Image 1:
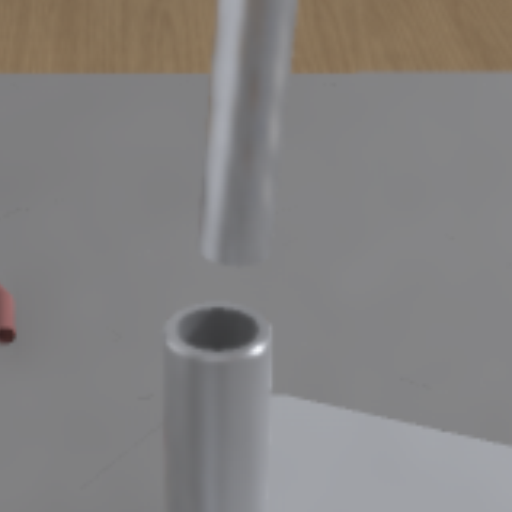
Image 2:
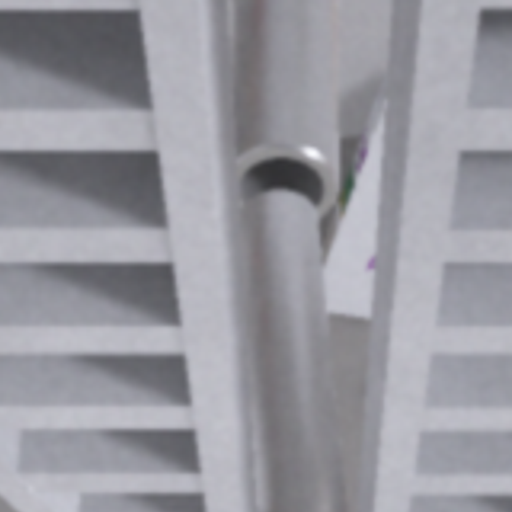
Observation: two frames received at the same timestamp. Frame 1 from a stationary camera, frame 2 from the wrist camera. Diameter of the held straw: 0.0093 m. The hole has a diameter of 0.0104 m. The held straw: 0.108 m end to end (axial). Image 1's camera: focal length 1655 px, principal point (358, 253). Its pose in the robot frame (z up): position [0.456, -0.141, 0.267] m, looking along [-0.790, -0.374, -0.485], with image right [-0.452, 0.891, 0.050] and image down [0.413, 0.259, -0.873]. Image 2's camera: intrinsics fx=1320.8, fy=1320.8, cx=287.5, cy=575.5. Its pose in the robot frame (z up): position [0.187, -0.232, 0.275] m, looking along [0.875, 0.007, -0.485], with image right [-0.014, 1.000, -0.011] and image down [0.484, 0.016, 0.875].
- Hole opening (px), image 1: (217, 329)
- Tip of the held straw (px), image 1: (234, 246)
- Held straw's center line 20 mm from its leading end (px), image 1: (247, 102)
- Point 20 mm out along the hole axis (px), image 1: (218, 186)
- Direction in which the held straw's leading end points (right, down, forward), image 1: [-0.12, 0.85, 0.51]
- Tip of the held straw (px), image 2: (277, 220)
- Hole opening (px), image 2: (281, 189)
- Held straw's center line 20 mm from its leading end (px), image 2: (288, 359)
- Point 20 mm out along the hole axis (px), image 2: (279, 319)
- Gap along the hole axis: 0.0095 m
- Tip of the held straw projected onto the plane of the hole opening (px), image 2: (278, 160)
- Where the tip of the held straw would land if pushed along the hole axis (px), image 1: (233, 311)

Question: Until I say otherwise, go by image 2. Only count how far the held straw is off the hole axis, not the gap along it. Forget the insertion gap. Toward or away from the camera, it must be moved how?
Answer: Away from the camera

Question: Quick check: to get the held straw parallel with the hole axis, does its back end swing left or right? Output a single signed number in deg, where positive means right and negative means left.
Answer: -4.3

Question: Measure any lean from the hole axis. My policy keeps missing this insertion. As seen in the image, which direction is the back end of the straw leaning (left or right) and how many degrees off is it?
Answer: Right, 4.3 degrees

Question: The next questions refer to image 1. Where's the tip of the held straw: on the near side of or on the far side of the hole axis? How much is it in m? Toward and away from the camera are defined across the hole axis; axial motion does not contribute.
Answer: 0.0042 m to the far side

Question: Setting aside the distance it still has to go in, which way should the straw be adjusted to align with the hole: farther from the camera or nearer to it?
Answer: Nearer
